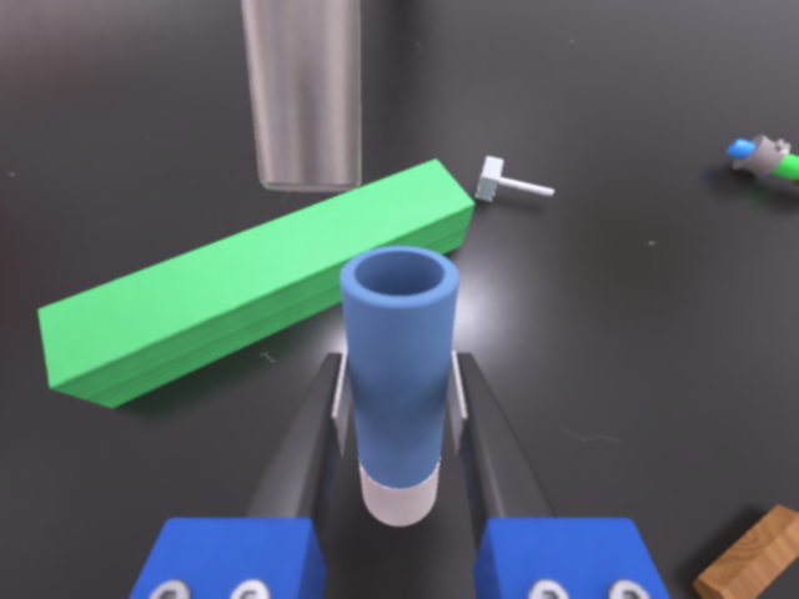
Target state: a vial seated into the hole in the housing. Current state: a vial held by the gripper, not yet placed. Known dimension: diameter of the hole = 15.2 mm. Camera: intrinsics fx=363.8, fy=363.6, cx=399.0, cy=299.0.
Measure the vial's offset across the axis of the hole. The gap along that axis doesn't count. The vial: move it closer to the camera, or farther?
Closer
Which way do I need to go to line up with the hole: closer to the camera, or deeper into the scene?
Closer to the camera.
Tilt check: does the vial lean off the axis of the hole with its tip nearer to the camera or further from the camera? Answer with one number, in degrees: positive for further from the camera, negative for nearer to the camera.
-13
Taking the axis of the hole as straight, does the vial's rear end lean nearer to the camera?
no
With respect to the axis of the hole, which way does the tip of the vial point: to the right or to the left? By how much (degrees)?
left, 3°
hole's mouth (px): (399, 271)
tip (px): (312, 188)
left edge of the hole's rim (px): (354, 274)
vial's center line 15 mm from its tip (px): (306, 71)
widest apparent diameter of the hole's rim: 91 px
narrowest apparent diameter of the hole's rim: 45 px
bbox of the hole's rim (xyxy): [354, 250, 444, 296]
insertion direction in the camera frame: [0.00, 0.83, 0.56]
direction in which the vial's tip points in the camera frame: [-0.03, 0.93, 0.35]
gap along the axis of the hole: 14 mm
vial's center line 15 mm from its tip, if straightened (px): (296, 69)
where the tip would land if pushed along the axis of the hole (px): (323, 268)
